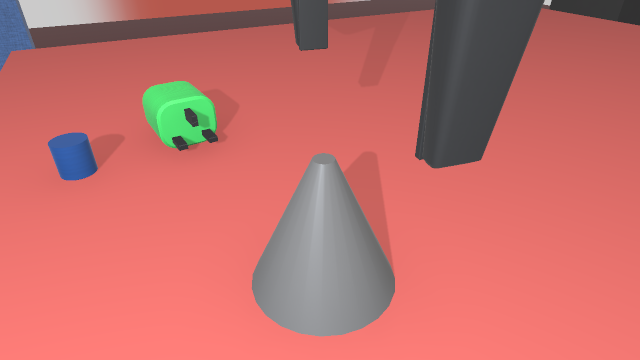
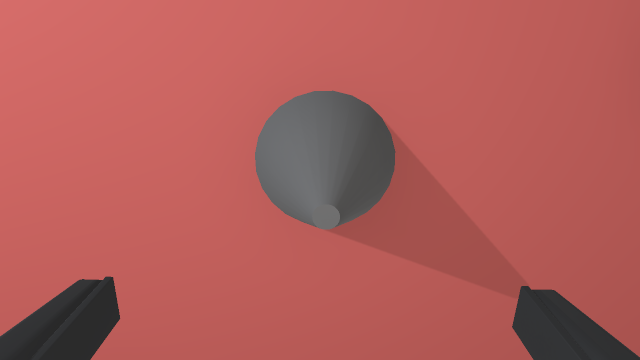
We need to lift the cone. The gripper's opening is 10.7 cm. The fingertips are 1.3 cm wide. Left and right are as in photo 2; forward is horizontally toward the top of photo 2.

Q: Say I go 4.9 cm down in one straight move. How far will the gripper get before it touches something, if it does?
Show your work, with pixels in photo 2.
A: Path of the gripper's tip: (316, 301) to (318, 223)
Height above the table: 9.1 cm to 4.2 cm
Nothing is in the way.
Answer: All the way
